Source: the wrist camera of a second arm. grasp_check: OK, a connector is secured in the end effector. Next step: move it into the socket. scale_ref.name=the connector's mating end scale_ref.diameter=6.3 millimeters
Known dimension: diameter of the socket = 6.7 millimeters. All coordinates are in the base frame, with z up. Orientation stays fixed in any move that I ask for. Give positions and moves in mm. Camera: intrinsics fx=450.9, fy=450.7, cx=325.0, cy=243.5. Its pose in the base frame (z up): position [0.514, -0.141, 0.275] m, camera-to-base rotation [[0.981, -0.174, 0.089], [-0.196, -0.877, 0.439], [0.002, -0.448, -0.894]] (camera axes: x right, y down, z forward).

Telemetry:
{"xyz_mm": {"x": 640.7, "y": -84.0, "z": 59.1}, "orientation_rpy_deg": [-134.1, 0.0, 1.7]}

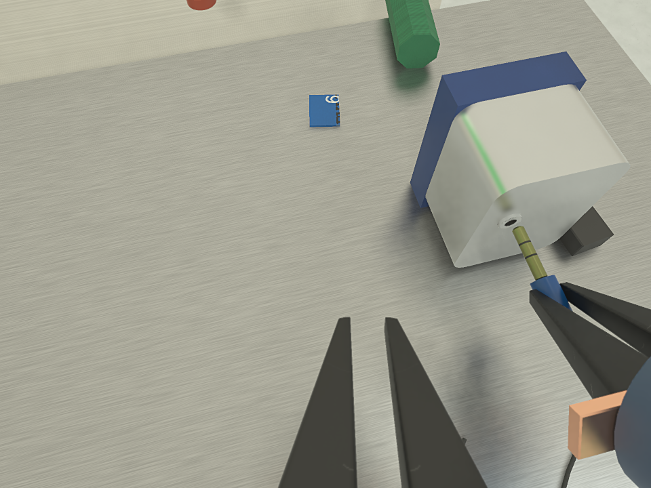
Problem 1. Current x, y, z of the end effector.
{"x": 640.7, "y": -84.0, "z": 59.1}
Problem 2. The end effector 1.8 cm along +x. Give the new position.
{"x": 658.7, "y": -84.0, "z": 59.1}
